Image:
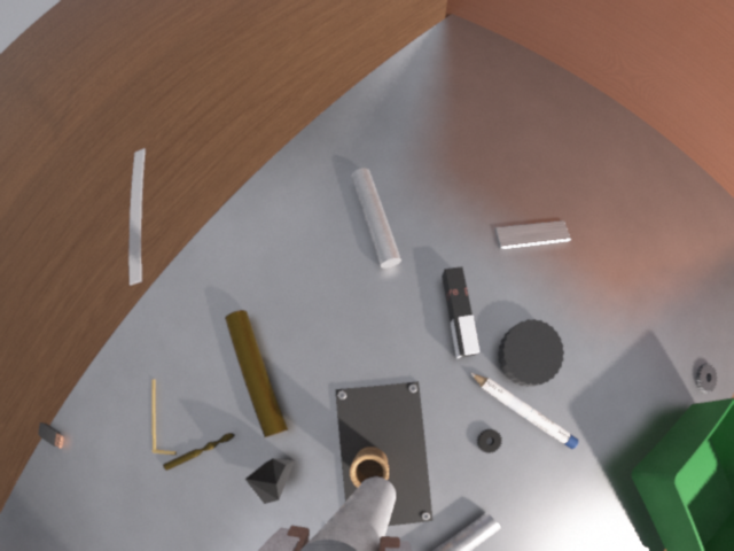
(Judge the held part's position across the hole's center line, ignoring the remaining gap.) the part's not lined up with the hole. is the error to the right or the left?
to the right
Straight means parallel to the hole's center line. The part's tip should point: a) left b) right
a
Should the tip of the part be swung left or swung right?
It should be swung left.
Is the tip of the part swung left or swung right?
It's swung right.
